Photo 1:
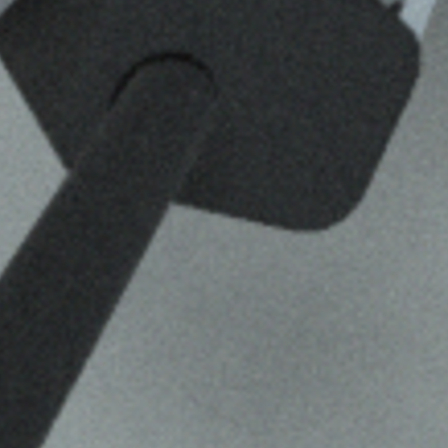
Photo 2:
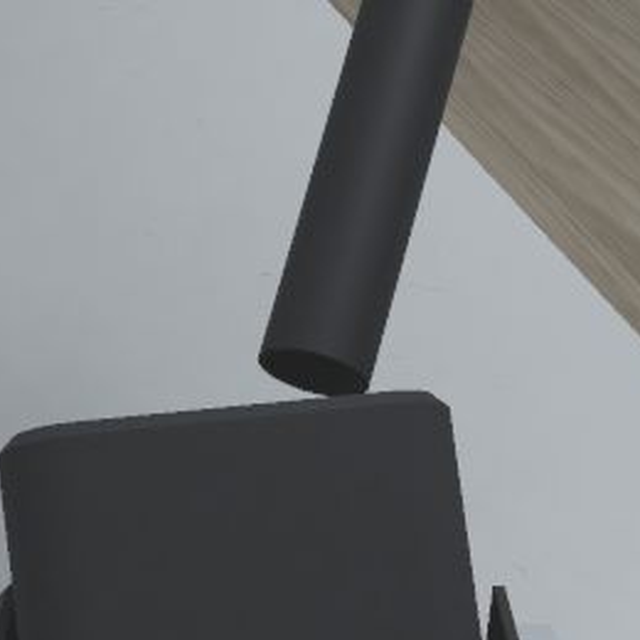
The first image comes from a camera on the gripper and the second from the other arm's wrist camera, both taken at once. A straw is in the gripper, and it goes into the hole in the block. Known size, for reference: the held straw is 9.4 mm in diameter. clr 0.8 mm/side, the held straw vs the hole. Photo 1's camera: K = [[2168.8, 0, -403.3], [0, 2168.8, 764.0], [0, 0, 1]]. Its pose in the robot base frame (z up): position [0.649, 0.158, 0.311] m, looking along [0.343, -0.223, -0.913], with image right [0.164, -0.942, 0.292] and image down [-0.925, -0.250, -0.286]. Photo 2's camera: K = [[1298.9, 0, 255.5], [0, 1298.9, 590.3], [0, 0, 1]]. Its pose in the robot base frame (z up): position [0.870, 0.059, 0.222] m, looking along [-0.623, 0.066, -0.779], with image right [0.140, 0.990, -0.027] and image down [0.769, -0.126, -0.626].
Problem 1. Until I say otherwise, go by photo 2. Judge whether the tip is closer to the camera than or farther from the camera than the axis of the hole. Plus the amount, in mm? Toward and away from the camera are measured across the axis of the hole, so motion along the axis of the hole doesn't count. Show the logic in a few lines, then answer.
Photo 2: tip at (313, 373), hole at (305, 427)
Photo 1: tip at (168, 108), hole at (163, 105)
Let g be the gap along the axis, d the offset away from photo 2's camera, and s the offset to the right in photo 2
s ≈ 1.2 mm
In photo 2 it looks 4.3 mm out along the axis: 0.99 g - 0.17 d = 4.3
In photo 1 it looks 0.2 mm across the axis (right is positive): -0.93 d - 0.37 s = 0.2
Solving: g = 4.2 mm, d = -0.7 mm
Answer: 0.7 mm closer

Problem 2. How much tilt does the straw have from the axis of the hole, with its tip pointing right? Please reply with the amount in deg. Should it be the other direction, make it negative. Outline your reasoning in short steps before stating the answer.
Tip at (313, 373)
30 mm back along its center line: (403, 51)
If it were straight, that would be at (265, 15)
The difference has a component of 135.7 px right
At about 11.99 px/mm, that's 135.7 / 11.99 = 11.3 mm
Its rear end leans asin(11.3 / 30) = 22° that way, so its tip points left
Answer: -22

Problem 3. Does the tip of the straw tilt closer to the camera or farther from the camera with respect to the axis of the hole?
Closer

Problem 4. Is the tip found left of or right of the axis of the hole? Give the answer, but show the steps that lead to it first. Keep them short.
Tip at (313, 373), hole at (305, 427)
Gap along the axis ≈ 4.2 mm
Pushed straight in, it lands at (319, 424)
Its miss has a component of 14.3 px right
Scale that way ≈ 12.31 px/mm
Offset = 14.3 / 12.31 = 1.2 mm
Answer: Right

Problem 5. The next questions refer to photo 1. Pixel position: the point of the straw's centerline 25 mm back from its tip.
(121, 186)

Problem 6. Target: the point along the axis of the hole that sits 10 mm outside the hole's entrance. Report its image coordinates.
(189, 139)

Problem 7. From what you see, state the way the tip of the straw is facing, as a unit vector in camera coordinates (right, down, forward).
[0.37, -0.52, 0.77]

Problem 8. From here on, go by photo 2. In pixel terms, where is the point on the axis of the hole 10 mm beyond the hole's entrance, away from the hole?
(290, 308)

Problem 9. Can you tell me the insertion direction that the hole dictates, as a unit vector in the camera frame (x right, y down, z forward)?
[0.13, 0.99, -0.05]

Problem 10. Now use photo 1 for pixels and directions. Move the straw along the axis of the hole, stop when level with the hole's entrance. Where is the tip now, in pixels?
(158, 94)

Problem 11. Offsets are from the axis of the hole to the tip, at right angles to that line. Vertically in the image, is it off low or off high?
High

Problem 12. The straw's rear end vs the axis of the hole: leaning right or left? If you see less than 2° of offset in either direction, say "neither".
Left

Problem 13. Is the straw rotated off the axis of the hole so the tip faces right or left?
Right
